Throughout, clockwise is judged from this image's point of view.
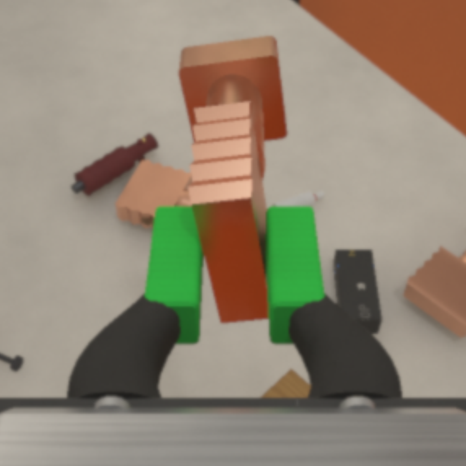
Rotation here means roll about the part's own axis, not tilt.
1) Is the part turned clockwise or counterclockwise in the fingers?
counterclockwise
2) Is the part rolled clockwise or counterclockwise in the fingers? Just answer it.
counterclockwise
